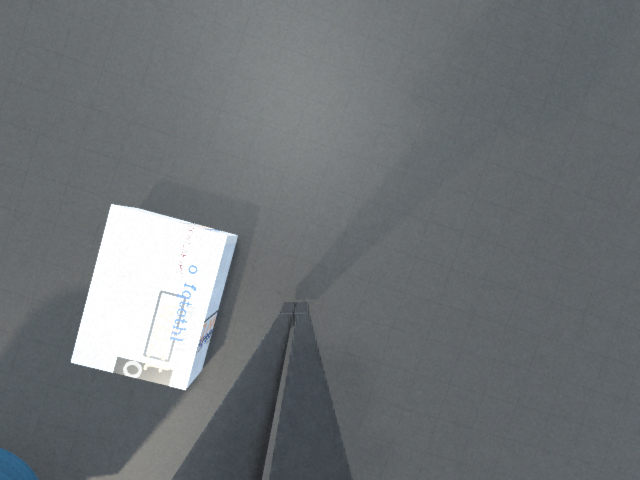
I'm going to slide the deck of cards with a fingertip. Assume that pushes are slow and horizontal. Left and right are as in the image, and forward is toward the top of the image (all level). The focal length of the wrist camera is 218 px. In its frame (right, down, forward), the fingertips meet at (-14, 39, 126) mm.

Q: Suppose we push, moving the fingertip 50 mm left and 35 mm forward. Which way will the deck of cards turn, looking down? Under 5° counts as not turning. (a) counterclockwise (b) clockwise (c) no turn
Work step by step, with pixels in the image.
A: The push goes from (295, 308) to (207, 248).
In the image, it goes mostly left.
The center of mass is at (160, 294).
The push's line passes above the center of mass.
Pushing left, above the center of mass, turns it counterclockwise.
Answer: a

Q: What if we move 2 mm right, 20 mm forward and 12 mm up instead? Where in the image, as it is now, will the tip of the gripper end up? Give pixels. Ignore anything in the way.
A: (297, 278)
